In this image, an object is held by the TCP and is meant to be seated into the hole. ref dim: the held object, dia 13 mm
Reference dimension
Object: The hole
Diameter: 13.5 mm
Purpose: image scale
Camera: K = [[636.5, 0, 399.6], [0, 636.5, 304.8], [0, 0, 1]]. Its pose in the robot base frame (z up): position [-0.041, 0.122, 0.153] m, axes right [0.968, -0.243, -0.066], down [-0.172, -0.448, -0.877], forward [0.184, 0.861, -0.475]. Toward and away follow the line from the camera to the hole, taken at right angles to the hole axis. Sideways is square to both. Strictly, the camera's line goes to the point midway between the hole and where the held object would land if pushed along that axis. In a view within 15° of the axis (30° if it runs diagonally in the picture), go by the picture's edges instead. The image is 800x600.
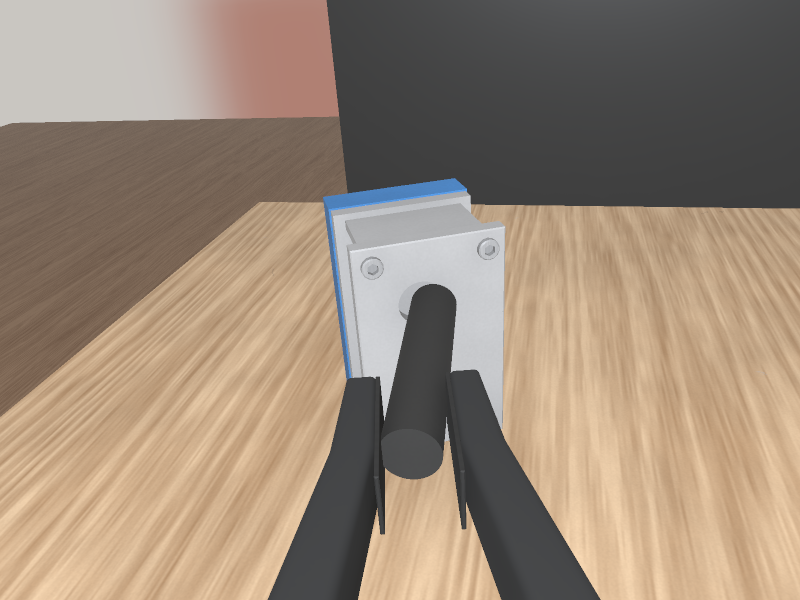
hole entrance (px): [421, 302]
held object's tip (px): [433, 304]
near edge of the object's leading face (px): [423, 285]
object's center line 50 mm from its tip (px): [416, 414]
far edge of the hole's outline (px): [432, 319]
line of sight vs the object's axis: 29°
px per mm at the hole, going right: 3.5
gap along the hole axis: 2.5 mm
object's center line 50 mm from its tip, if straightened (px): [500, 407]
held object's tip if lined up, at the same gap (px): [423, 306]
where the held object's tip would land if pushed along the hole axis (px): [431, 300]

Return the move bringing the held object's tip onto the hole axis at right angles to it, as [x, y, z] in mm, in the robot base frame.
[-3.0, 0.0, -0.2]

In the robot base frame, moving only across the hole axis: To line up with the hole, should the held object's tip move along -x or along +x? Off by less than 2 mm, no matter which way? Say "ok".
-x

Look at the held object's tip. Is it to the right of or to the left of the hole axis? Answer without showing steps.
right

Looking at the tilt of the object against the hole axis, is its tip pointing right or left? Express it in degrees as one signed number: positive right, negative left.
+19

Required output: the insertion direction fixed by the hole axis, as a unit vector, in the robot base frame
[0.00, 1.00, 0.00]
